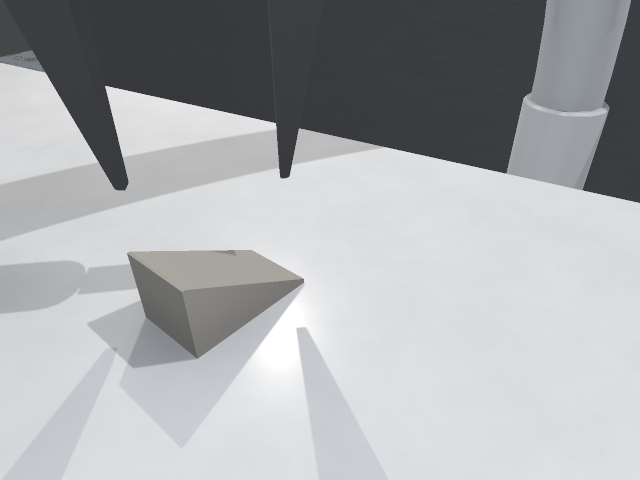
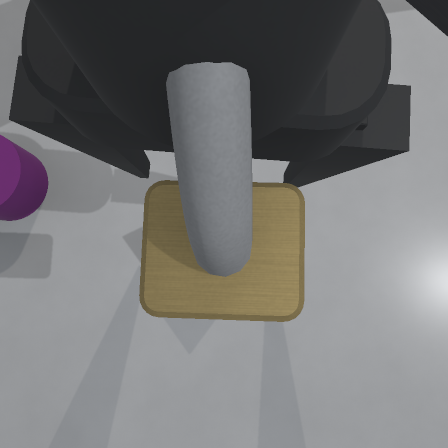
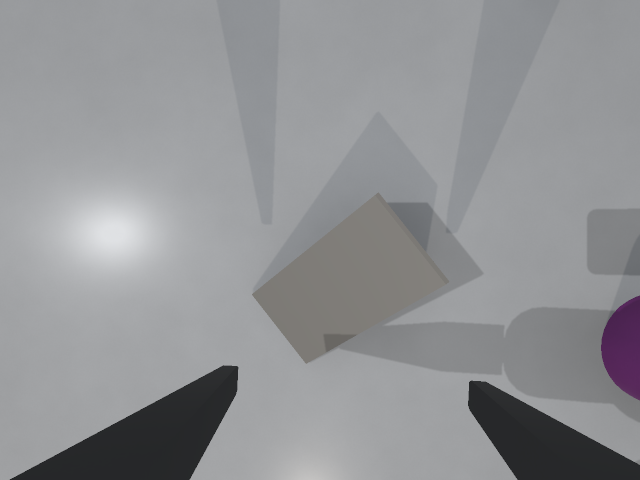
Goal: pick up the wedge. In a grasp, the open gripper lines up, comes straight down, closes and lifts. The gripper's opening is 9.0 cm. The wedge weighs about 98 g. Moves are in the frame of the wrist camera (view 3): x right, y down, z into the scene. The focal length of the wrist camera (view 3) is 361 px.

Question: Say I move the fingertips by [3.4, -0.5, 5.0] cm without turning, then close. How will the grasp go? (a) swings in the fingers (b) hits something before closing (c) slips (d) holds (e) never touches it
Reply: b

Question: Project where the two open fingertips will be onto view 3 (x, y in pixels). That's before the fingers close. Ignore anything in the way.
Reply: [323, 333] and [495, 343]
